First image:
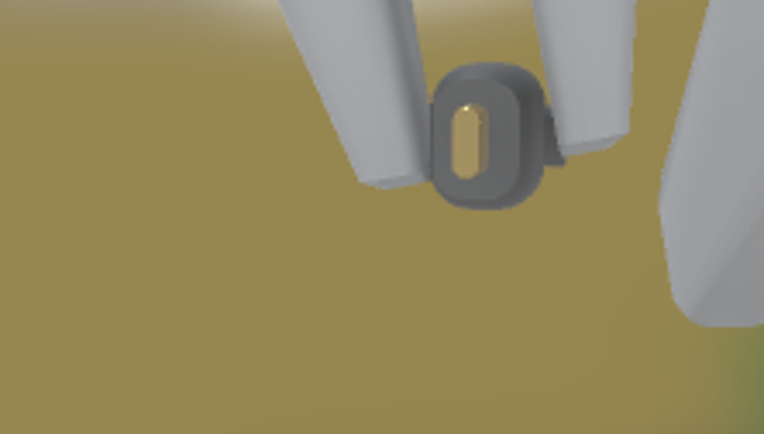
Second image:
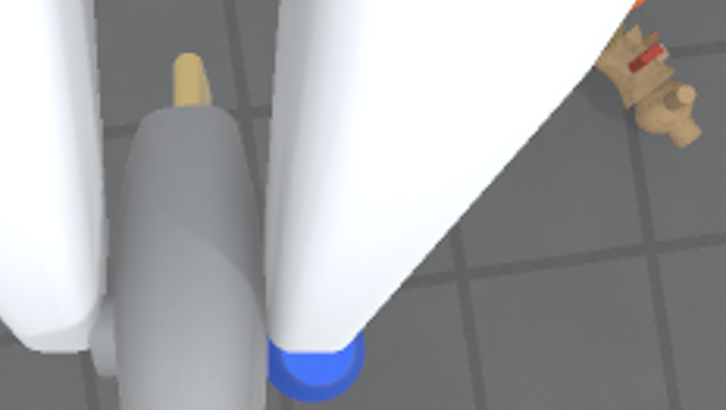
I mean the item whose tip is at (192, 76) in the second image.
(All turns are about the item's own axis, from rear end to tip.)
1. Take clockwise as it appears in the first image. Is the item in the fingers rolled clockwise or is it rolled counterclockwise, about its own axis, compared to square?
clockwise
